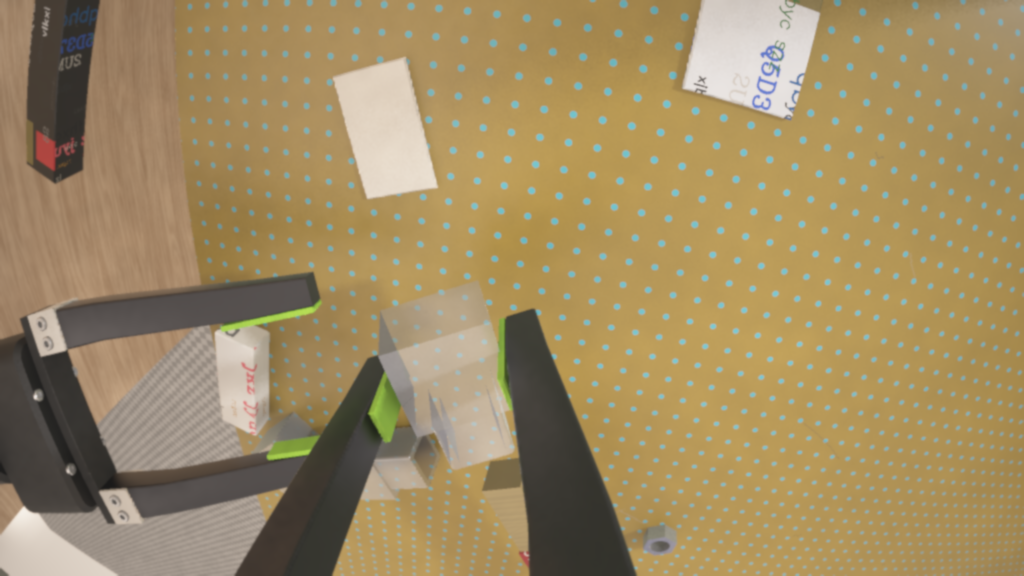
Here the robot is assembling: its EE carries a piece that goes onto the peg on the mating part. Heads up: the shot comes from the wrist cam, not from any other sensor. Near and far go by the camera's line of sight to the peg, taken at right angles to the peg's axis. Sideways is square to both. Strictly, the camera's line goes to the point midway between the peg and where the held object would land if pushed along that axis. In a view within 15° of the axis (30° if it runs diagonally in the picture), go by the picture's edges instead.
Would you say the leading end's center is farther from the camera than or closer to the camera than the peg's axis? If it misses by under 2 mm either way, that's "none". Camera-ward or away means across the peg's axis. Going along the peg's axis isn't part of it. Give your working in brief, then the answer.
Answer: Leading end at (479, 439), peg at (504, 473)
Gap along the axis ≈ 21.6 mm
Pushed straight on, it lands at (502, 480)
Its miss has a component of 5.0 px closer to the camera
Scale that way ≈ 1.81 px/mm
Offset = 5.0 / 1.81 = 2.8 mm
=> Closer

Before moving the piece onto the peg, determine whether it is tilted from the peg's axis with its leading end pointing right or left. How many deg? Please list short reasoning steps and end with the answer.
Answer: Leading end at (479, 439)
50 mm back along its center line: (432, 321)
If it were straight, that would be at (413, 320)
The difference has a component of 16.5 px right
At about 3.43 px/mm, that's 16.5 / 3.43 = 4.8 mm
Its back end leans asin(4.8 / 50) = 6° that way, so its leading end points left
=> 6 degrees left

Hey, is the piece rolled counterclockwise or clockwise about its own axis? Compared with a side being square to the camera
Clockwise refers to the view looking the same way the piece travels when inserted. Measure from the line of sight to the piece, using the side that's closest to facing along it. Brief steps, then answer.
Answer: Across its leading end, its midline runs from (448, 448) to (509, 430)
Square to the camera, that would run from (449, 451) to (508, 428)
So it's rolled about 7° clockwise
=> Clockwise

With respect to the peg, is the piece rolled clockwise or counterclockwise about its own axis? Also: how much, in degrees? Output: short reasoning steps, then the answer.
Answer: Across its leading end, its midline runs from (448, 448) to (509, 430)
Matched to the peg, that would run from (449, 440) to (509, 438)
So it's rolled about 21° counterclockwise
=> 21 degrees counterclockwise

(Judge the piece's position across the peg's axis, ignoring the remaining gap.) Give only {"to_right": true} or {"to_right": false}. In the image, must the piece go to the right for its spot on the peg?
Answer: {"to_right": true}

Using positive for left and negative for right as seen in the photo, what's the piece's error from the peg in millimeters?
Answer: +1.9 mm

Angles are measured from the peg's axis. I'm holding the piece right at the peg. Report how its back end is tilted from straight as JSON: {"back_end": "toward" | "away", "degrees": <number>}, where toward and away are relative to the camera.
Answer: {"back_end": "toward", "degrees": 7}

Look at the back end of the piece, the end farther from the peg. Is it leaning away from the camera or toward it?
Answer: Toward it

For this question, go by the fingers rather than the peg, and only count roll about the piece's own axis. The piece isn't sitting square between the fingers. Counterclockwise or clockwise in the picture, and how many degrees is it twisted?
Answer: Counterclockwise, 8°
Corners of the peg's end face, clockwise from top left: (490, 461), (526, 456), (520, 487), (481, 491)
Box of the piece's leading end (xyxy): [445, 410, 515, 471]
